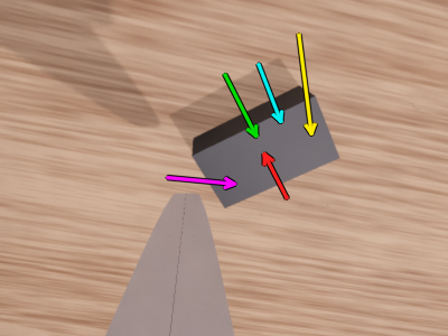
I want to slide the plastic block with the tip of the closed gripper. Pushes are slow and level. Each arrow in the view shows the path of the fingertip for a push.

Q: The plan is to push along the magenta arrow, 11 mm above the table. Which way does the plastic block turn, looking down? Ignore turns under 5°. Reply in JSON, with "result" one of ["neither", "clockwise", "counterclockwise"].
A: {"result": "counterclockwise"}
